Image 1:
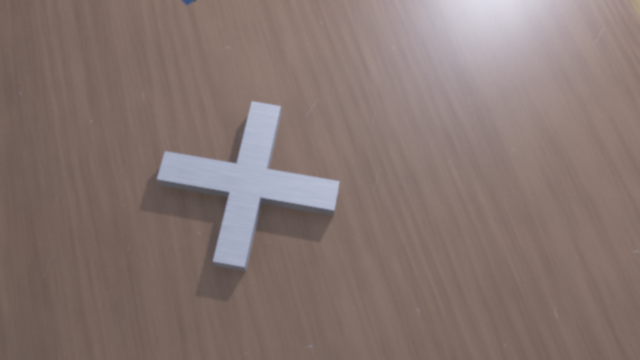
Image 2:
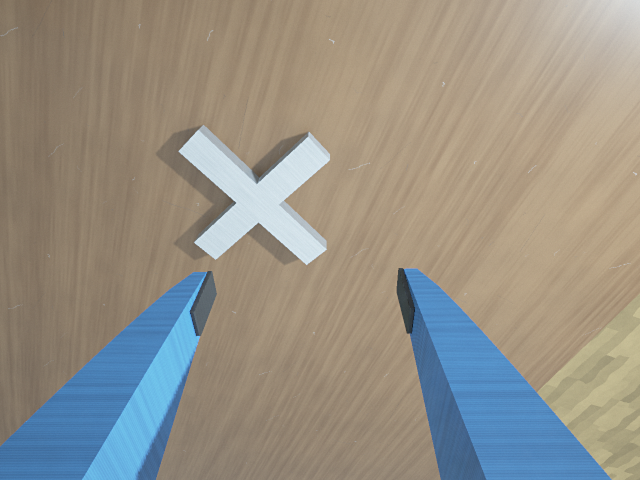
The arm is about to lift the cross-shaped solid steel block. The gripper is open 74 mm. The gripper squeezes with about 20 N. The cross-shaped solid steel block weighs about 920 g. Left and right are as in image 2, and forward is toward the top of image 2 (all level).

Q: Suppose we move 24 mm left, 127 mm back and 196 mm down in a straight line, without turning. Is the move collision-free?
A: Yes
